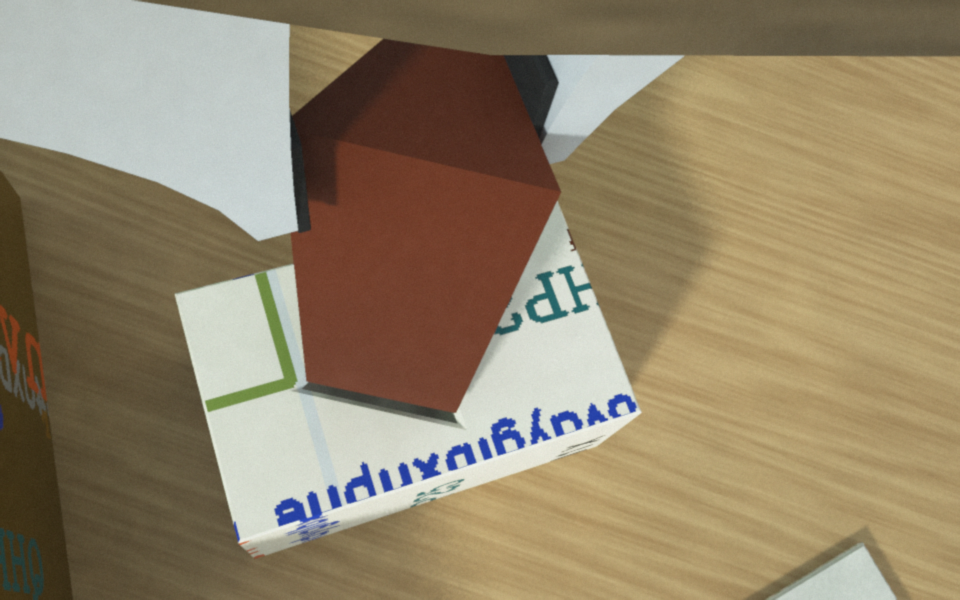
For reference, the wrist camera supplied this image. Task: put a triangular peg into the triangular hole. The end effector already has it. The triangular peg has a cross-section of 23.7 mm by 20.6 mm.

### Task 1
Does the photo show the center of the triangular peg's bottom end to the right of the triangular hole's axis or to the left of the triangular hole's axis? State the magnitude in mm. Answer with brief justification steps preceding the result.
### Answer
Tip at (390, 356), triangular hole at (390, 361)
Gap along the axis ≈ 2.3 mm
Pushed straight in, it lands at (390, 360)
Its miss has a component of 0.6 px to the left
Scale that way ≈ 6.25 px/mm
Offset = 0.6 / 6.25 = 0.1 mm
Final answer: 0.1 mm left

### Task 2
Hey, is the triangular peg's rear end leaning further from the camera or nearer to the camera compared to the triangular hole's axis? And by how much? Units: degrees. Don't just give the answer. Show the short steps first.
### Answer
If it were straight, the triangular peg would be seen about 17° from end-on
It's seen about 18° from end-on
Its rear end leans 18 - 17 = 1° further from the camera, so its tip points nearer to the camera
Final answer: 1° further
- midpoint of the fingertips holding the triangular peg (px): (394, 142)
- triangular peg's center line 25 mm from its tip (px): (401, 298)
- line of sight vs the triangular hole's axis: 17°
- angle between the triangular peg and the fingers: 1°
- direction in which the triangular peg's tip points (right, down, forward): [-0.15, 0.36, 0.92]
